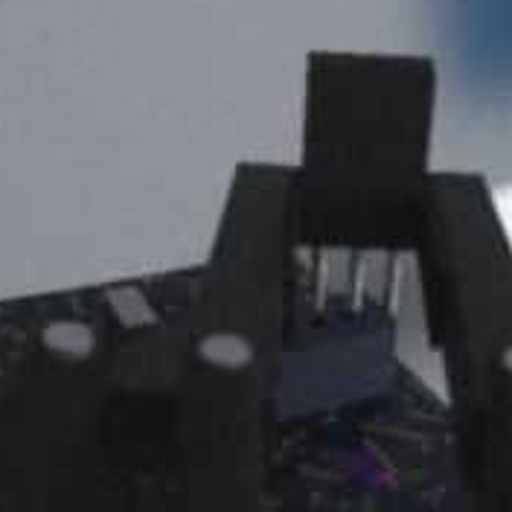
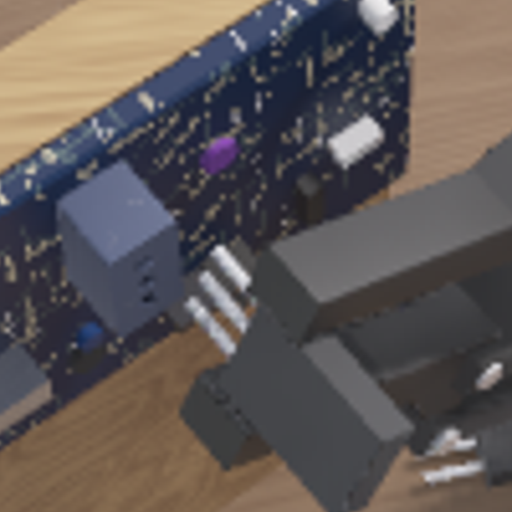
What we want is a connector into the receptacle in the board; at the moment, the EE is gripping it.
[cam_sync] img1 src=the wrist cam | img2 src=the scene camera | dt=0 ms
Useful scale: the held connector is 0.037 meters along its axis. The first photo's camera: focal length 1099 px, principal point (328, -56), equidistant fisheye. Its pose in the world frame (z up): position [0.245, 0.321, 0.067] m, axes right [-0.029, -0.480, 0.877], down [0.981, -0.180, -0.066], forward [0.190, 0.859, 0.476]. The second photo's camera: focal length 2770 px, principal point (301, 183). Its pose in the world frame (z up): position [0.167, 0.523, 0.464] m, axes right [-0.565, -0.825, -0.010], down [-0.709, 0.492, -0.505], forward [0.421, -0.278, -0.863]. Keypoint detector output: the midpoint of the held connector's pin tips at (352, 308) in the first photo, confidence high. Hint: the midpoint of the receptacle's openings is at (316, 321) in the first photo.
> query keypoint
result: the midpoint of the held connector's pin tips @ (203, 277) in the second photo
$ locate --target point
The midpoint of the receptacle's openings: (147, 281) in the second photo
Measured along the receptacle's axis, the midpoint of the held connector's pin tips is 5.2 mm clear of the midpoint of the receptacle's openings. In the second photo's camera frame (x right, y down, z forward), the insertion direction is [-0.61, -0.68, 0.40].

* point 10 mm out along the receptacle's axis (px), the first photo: (320, 262)
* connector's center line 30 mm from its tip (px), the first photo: (367, 111)
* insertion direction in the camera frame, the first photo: [-0.06, 0.97, 0.24]
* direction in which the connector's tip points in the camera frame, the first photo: [-0.06, 0.97, 0.24]
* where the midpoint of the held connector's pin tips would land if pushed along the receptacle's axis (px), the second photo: (180, 250)
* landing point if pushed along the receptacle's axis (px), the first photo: (349, 338)
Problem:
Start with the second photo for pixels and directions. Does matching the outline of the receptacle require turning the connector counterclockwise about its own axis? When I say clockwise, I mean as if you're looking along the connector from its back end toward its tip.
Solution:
yes
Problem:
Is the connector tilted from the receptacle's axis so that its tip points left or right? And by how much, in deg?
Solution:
0.0°
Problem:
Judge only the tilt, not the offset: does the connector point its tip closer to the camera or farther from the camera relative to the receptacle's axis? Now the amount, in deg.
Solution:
0.0°
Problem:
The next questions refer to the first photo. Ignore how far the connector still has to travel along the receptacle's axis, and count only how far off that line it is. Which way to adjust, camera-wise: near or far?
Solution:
Far.
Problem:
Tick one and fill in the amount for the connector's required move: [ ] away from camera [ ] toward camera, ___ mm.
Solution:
Away from camera, 4 mm
